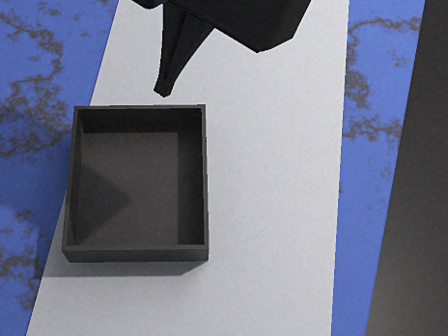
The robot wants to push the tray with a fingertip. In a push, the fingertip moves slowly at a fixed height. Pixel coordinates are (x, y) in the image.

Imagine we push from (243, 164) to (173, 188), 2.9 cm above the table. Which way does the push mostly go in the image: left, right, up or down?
left

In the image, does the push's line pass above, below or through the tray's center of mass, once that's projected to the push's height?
Below it

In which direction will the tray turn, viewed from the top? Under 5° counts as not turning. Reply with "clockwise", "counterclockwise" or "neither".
clockwise
